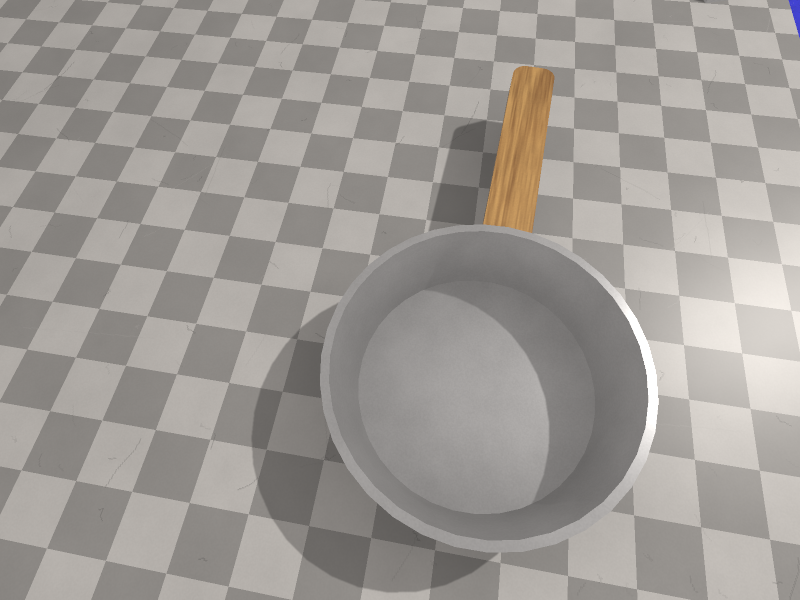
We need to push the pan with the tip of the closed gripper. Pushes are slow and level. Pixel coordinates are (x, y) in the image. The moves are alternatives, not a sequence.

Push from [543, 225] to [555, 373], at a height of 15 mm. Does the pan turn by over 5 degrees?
Yes.

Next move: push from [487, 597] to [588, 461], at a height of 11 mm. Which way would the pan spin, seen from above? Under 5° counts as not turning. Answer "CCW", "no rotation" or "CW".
CCW

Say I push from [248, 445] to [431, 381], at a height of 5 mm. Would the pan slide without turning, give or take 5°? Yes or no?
Yes
